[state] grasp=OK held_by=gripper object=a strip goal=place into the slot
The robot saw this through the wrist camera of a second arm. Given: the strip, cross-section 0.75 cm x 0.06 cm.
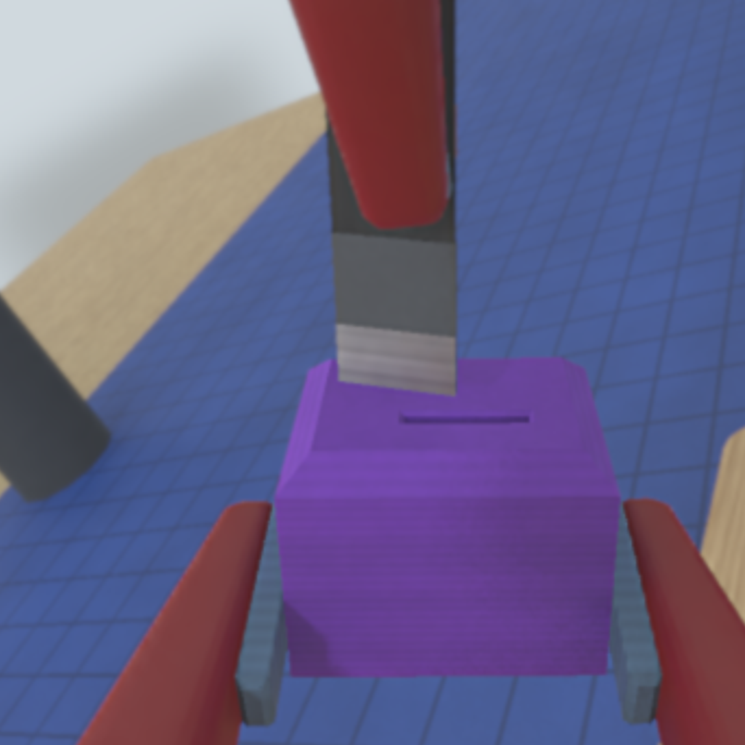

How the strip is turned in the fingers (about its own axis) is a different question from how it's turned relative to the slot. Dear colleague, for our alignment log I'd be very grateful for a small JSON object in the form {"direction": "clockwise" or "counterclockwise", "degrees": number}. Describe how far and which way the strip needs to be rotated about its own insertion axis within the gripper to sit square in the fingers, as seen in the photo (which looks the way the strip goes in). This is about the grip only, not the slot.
{"direction": "counterclockwise", "degrees": 11}

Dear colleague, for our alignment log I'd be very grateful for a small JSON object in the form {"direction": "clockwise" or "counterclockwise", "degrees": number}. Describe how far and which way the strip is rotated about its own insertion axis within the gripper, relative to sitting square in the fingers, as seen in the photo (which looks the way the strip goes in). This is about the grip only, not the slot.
{"direction": "clockwise", "degrees": 11}

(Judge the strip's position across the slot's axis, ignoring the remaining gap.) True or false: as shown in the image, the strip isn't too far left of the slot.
False

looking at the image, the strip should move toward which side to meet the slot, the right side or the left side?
the right side

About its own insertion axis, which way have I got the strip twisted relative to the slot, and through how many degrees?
Clockwise, through 15 degrees.

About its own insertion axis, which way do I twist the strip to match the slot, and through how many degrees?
Counterclockwise, through 15 degrees.

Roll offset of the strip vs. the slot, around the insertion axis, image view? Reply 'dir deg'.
cw 15
